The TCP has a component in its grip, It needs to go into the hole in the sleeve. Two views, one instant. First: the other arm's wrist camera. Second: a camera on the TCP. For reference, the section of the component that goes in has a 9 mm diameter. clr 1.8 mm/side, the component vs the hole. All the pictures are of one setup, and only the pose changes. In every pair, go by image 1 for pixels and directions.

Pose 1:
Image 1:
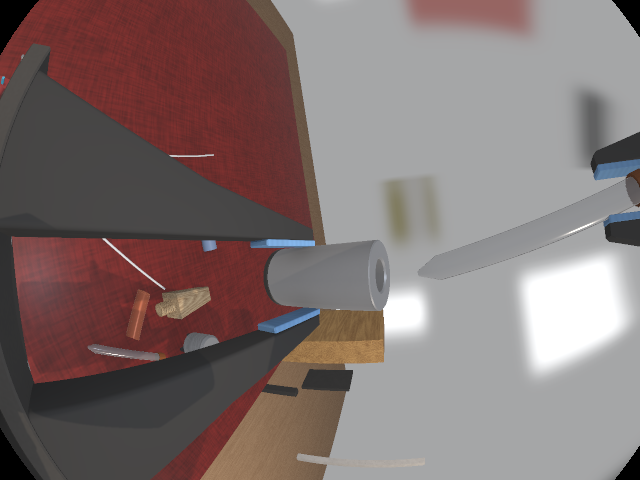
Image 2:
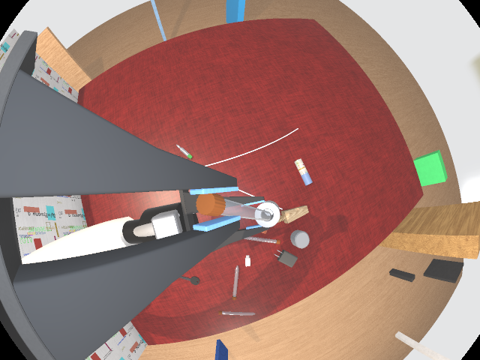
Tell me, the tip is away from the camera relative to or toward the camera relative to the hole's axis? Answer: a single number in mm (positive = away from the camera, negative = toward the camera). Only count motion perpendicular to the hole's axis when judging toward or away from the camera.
+3

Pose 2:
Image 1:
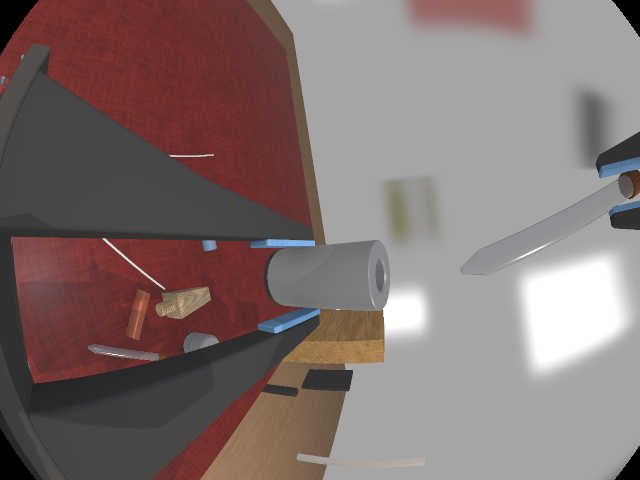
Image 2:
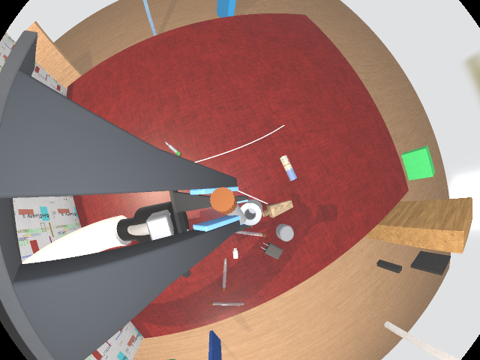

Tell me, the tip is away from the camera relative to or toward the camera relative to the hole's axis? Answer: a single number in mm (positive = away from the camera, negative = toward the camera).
-5

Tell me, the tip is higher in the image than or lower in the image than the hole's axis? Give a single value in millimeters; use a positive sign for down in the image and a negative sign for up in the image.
0

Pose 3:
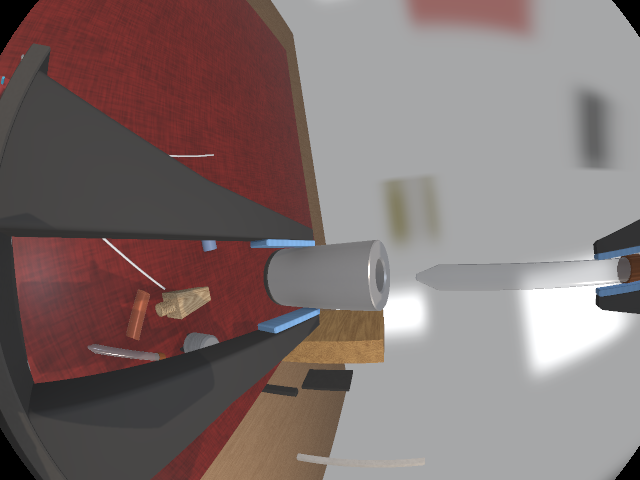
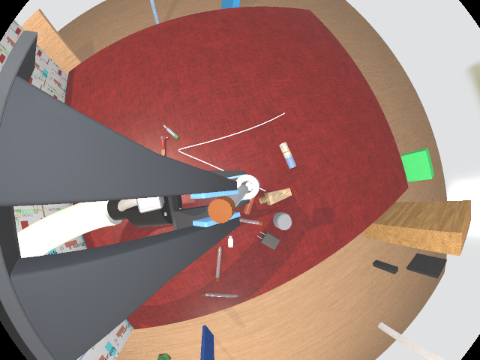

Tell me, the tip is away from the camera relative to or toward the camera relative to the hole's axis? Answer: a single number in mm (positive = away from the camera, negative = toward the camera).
-1

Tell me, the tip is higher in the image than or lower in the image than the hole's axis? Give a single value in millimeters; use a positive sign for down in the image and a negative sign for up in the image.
+1

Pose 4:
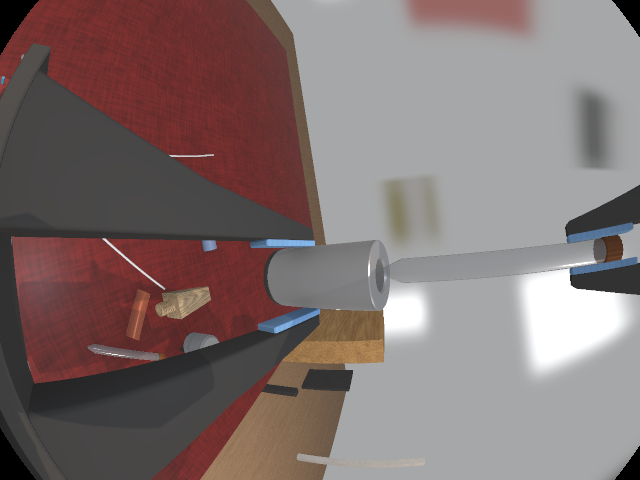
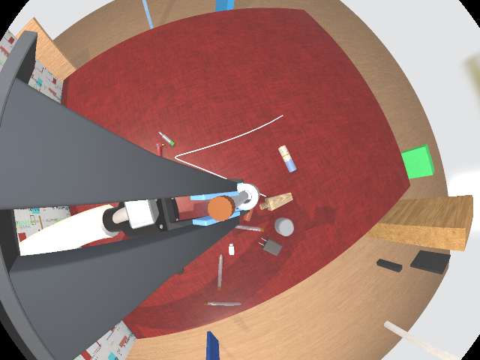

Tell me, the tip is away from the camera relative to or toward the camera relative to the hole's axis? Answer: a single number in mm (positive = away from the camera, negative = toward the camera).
0

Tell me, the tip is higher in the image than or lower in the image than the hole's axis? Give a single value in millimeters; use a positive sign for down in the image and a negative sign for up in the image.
-1

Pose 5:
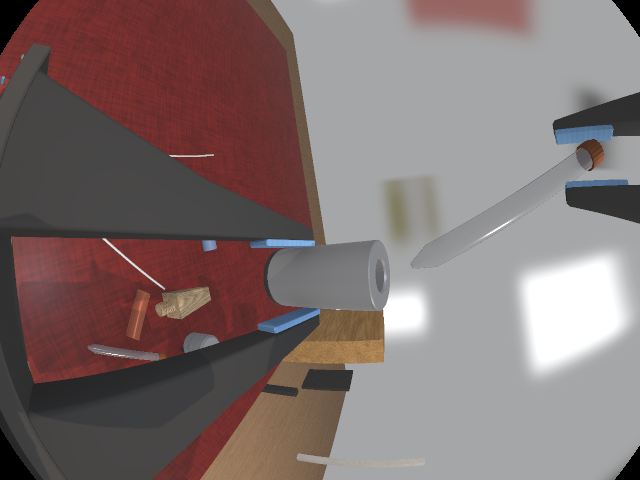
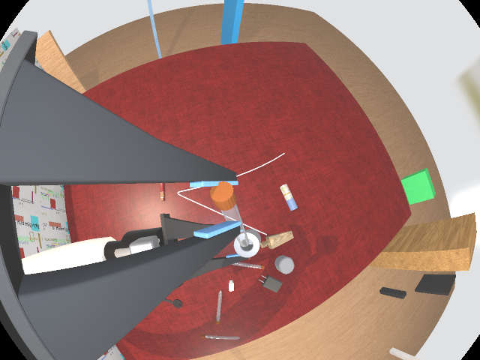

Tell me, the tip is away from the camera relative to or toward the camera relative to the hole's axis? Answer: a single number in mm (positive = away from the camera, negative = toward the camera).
0

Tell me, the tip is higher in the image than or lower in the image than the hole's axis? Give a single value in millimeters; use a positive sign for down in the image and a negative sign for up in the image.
-3
